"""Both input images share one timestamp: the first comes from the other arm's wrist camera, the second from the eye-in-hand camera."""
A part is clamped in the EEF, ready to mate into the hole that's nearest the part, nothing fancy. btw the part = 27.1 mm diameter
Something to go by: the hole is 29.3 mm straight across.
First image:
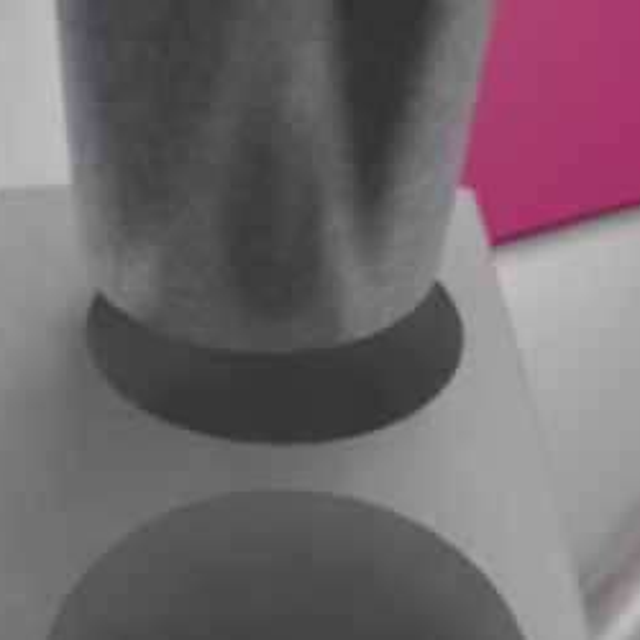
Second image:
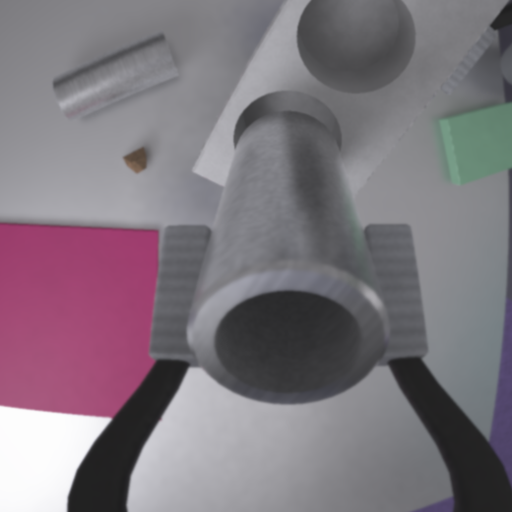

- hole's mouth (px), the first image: [275, 317]
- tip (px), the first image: [260, 226]
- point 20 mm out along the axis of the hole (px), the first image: [283, 87]
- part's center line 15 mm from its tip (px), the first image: [270, 57]
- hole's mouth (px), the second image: [287, 141]
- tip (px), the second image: [287, 161]
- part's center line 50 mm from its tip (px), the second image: [288, 281]
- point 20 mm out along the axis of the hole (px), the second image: [284, 179]
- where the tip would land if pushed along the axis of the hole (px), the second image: [288, 148]
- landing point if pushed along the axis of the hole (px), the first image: [258, 303]

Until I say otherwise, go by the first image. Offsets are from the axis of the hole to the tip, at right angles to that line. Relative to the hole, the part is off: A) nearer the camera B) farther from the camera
B

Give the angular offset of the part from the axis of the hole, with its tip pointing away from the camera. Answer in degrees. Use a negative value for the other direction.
6

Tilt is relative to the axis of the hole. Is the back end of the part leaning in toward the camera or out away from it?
toward
